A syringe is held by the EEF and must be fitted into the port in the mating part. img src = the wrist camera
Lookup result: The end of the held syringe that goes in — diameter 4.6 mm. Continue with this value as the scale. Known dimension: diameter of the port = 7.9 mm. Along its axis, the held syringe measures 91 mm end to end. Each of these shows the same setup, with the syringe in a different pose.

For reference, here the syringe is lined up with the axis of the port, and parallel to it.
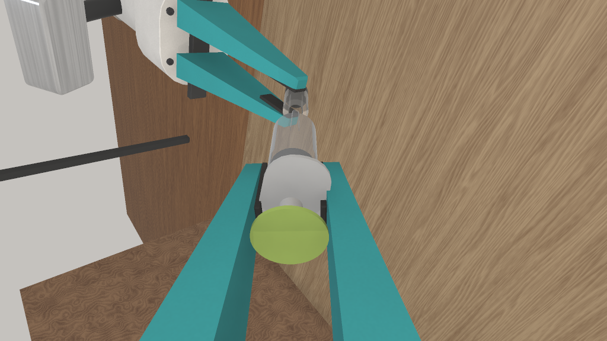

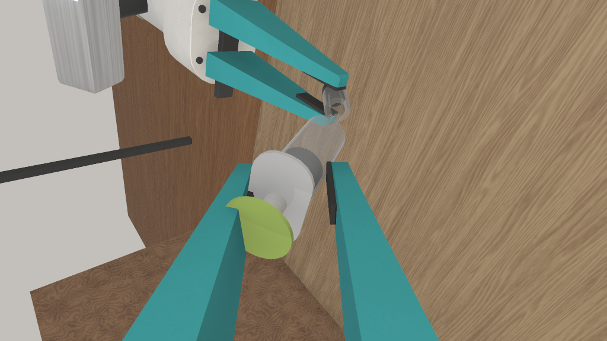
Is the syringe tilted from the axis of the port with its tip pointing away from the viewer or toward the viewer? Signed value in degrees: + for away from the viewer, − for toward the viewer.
6
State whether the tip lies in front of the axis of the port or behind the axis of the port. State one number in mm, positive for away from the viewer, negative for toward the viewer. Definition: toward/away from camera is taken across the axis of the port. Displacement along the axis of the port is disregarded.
2.8
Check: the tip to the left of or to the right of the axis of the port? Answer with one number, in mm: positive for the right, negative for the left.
-0.7
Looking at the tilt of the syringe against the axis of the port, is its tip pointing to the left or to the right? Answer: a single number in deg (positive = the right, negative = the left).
20
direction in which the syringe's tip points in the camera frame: [0.36, -0.52, 0.77]

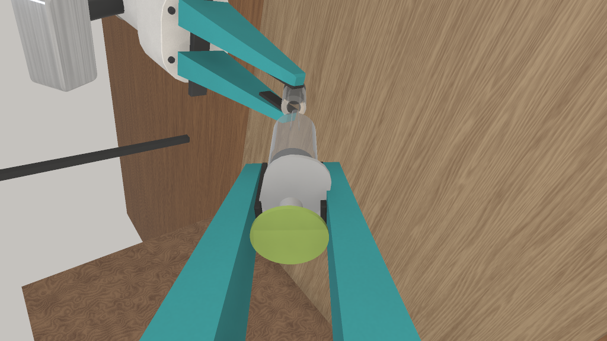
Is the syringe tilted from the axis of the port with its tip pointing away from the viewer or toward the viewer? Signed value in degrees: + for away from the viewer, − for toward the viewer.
0
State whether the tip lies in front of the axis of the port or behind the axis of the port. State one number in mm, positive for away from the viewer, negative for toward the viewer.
-0.6
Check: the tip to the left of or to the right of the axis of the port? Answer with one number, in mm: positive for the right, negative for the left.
1.2
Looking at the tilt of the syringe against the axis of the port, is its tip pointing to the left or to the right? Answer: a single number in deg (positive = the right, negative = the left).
0
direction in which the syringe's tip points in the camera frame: [0.00, -0.57, 0.82]

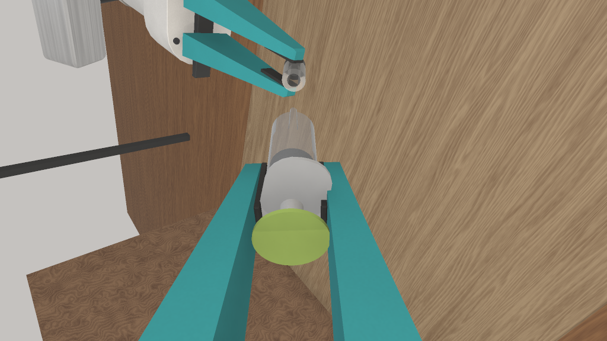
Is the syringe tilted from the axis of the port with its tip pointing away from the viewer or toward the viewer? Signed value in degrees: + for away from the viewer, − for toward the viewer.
-1
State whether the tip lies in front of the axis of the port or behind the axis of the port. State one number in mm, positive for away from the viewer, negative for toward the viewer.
7.0
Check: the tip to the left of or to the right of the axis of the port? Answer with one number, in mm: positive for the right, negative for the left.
0.9
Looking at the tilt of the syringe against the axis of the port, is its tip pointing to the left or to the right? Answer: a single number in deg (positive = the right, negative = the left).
-1
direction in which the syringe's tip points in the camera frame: [-0.02, -0.59, 0.80]

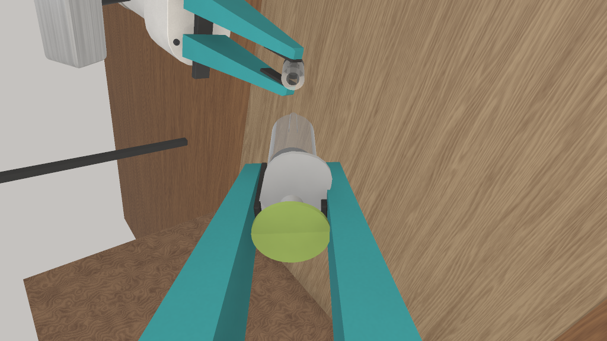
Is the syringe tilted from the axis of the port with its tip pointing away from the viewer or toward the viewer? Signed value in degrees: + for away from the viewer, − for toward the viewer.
1
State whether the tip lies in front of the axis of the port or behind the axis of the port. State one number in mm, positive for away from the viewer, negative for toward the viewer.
9.9
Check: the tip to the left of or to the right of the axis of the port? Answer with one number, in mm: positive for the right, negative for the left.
1.3
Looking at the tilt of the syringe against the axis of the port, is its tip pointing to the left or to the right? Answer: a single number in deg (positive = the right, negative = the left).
-1
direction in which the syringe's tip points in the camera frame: [-0.02, -0.55, 0.84]

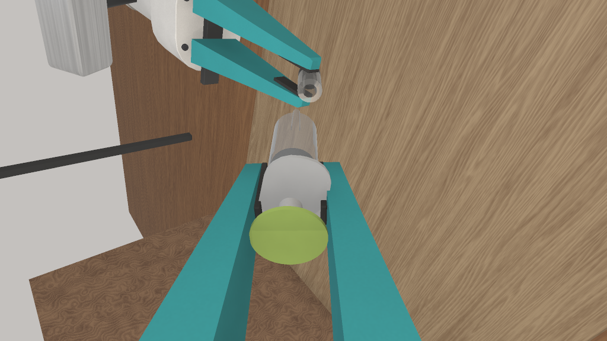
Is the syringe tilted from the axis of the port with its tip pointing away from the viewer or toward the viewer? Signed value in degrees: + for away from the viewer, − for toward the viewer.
0
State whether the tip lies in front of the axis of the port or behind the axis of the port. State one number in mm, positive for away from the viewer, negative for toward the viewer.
6.2
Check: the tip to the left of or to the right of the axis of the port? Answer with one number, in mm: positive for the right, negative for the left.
-7.1
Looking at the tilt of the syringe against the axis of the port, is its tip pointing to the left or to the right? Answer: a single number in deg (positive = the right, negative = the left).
0
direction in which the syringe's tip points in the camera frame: [0.01, -0.58, 0.82]

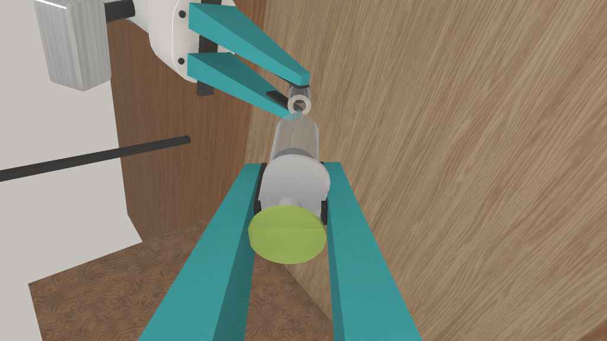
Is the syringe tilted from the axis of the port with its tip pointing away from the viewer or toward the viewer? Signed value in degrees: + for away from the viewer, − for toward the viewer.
0
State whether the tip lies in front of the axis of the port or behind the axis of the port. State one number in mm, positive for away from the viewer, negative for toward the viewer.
-4.2
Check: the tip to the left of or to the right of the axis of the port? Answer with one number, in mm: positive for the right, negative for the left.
0.0
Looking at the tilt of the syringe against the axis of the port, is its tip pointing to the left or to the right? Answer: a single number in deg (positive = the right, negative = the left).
2
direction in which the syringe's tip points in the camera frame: [0.03, -0.57, 0.82]

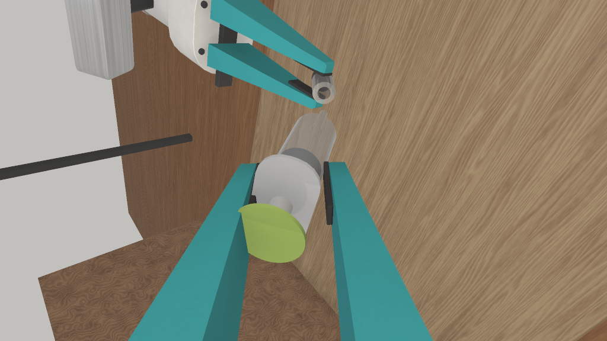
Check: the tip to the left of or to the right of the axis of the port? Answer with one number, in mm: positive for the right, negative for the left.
-1.4
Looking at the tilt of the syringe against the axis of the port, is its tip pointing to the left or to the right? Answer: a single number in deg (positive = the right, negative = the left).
14
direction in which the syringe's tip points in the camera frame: [0.24, -0.56, 0.79]
